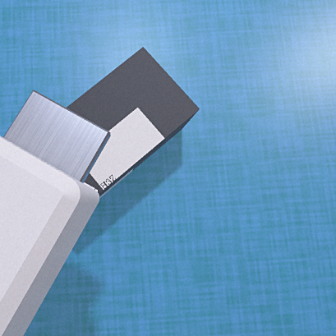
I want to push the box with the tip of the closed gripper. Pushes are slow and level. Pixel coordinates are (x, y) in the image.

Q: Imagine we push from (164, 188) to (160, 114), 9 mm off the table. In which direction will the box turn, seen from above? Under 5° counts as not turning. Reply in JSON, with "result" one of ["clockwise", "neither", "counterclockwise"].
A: {"result": "counterclockwise"}
